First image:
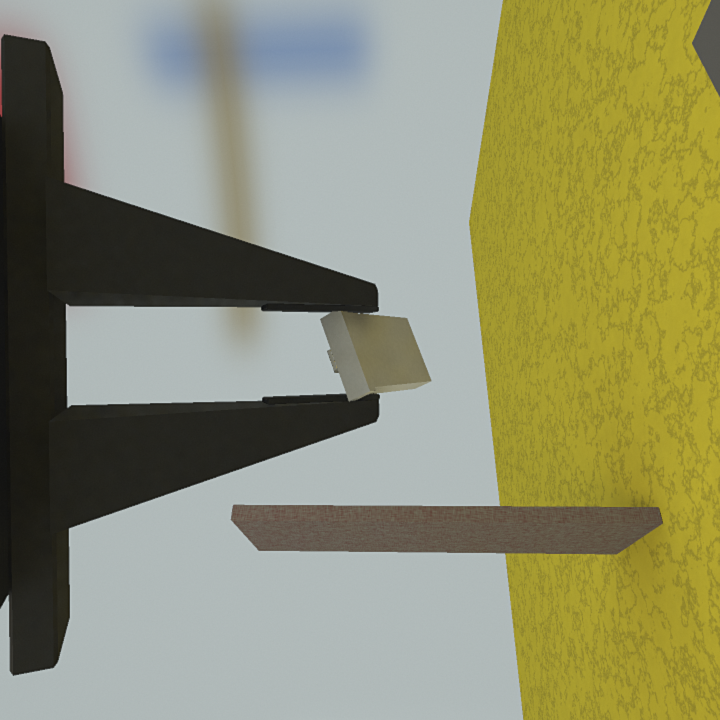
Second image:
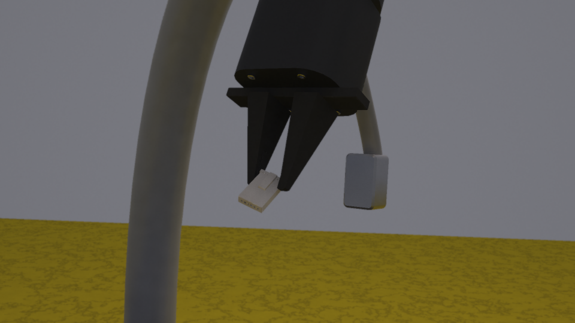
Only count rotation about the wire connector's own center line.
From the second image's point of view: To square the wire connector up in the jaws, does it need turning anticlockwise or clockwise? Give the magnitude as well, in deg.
anticlockwise, 23°
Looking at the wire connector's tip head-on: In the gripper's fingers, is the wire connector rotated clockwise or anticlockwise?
clockwise
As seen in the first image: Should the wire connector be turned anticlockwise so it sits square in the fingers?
no
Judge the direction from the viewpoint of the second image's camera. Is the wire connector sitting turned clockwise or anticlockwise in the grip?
clockwise
